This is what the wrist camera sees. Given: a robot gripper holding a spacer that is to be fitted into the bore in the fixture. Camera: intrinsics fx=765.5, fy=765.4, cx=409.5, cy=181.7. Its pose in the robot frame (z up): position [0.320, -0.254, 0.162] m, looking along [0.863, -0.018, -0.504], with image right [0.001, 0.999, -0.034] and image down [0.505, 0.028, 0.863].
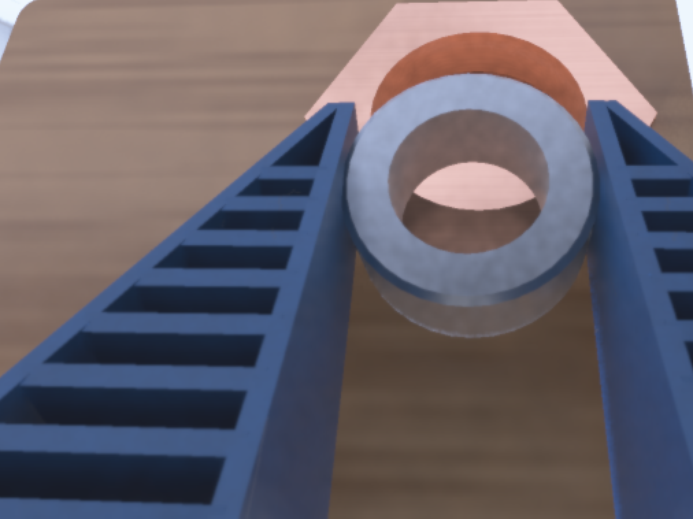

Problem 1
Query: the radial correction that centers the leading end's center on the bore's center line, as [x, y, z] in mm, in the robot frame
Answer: [-0.1, 1.1, -21.2]

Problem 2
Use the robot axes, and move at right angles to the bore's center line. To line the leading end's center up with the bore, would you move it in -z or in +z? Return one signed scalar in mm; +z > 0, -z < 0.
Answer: -21.2

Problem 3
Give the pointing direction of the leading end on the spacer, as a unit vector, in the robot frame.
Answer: [0.99, 0.10, -0.08]

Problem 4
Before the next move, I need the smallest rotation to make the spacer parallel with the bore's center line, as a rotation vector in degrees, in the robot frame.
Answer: [0, -4, -2]

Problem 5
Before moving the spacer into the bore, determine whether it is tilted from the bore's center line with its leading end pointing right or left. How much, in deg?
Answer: right, 2°

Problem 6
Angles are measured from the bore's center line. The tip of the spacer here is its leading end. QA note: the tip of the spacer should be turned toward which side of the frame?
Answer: Left

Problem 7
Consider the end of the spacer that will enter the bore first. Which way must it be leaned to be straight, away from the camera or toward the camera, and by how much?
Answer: Toward the camera, 4°

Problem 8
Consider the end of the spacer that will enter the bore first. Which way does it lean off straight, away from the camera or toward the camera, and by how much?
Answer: Away from the camera, 4°

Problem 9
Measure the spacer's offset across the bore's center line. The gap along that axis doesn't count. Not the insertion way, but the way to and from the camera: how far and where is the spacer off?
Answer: 21.2 mm too close to the camera

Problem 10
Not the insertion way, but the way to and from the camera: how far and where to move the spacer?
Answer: 21.2 mm farther from the camera
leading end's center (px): (471, 225)
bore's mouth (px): (477, 114)
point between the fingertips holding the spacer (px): (470, 141)
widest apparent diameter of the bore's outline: 217 px
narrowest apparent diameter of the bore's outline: 177 px
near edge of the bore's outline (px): (477, 209)
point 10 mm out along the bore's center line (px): (478, 73)
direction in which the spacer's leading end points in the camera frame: [0.11, 0.44, 0.89]
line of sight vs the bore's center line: 35°
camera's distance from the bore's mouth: 11.7 cm
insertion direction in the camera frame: [0.07, 0.51, 0.86]

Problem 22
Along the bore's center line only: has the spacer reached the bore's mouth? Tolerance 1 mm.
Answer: no
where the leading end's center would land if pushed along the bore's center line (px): (471, 240)
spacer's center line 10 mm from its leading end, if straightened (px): (471, 187)
